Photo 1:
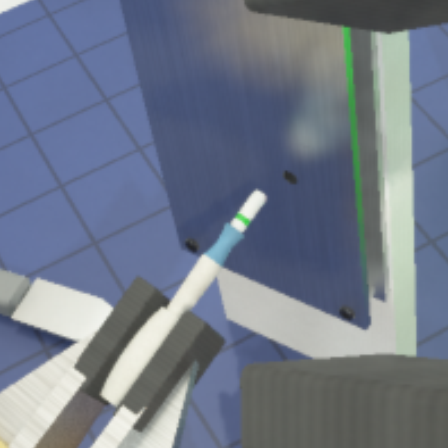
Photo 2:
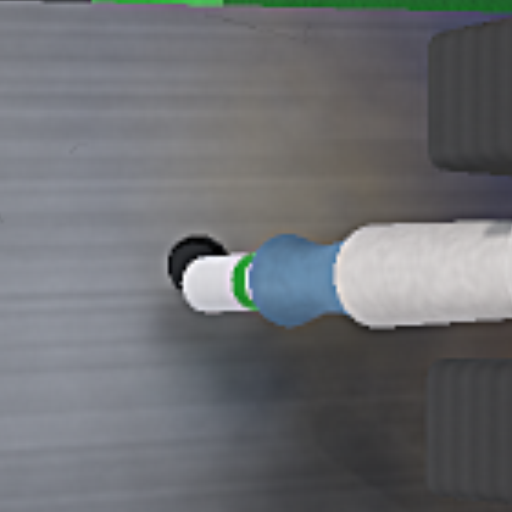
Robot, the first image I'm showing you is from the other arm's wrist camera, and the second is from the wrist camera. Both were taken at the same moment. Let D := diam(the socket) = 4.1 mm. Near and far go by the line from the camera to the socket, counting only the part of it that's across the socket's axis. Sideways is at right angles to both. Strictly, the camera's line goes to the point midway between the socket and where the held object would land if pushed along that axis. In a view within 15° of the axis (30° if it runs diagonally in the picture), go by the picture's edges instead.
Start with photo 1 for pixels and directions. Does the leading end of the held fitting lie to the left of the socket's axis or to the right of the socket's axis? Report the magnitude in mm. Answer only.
3 mm left

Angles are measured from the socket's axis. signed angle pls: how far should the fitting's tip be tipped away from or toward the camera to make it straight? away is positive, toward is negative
+22°

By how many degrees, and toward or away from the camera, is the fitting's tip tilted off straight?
22 degrees, toward the camera.
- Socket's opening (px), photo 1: (290, 177)
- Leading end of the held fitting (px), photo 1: (261, 193)
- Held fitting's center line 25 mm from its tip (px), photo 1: (201, 277)
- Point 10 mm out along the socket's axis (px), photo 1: (268, 205)
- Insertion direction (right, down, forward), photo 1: [0.49, -0.69, 0.53]
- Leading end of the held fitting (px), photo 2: (201, 284)
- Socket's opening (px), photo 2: (199, 266)
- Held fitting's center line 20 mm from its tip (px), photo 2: (374, 276)
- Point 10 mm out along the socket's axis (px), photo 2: (221, 239)
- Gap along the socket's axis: 9 mm
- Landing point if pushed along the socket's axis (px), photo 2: (182, 305)
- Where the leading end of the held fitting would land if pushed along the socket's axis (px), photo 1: (280, 170)

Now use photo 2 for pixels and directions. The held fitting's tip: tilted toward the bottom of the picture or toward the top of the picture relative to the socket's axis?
Up

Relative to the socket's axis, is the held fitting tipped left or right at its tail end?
Right

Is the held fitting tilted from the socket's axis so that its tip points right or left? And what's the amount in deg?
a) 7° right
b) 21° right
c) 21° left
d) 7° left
c
